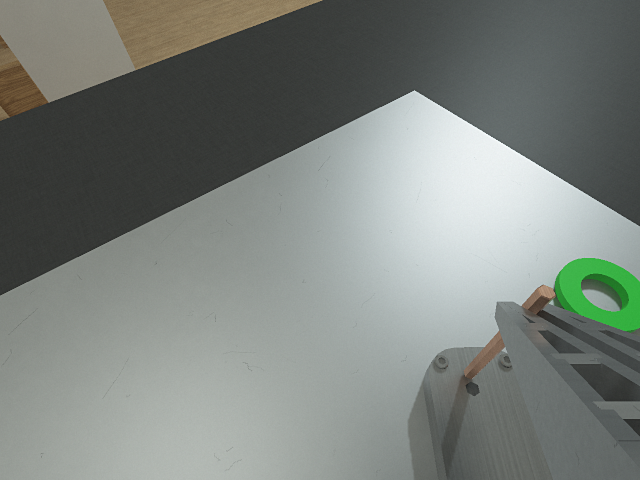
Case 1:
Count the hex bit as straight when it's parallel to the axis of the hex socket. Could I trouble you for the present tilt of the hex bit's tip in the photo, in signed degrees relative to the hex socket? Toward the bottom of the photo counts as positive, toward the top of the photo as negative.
+1.5°

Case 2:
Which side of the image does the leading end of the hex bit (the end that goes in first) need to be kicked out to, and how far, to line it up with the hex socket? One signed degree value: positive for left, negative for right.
-2.5°

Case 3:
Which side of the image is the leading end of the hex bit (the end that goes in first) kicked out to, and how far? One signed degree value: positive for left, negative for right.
2.5°

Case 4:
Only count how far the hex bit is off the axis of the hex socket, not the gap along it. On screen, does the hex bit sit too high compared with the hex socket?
Yes
